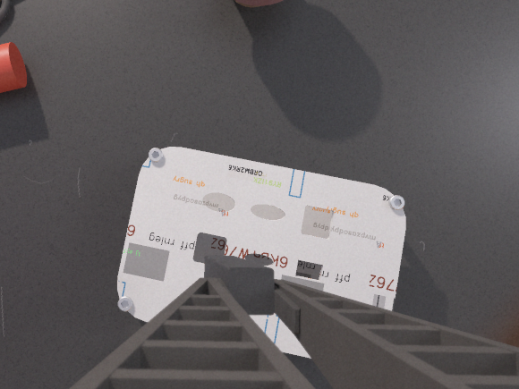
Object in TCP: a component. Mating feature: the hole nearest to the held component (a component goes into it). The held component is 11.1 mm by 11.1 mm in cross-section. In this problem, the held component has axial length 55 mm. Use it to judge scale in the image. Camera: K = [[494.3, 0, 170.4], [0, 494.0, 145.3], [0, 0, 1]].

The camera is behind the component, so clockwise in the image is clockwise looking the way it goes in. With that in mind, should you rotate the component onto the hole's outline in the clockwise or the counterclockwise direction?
Rotate it in the clockwise direction.
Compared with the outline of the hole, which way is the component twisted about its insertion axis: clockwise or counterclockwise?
It's twisted counterclockwise.
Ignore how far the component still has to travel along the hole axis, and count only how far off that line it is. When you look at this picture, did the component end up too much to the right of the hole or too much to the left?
right
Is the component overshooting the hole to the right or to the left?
right
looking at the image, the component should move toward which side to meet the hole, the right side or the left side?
the left side
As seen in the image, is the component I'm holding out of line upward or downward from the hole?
downward
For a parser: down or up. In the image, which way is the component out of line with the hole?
down
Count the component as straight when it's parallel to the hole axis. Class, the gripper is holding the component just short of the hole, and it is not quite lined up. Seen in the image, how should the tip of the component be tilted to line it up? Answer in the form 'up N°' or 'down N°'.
up 3°
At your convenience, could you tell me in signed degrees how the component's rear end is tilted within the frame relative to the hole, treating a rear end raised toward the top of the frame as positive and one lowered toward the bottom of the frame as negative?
+3°
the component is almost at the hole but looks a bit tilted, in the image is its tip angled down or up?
its tip is angled down.
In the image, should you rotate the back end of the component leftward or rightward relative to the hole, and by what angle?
Leftward, 5°
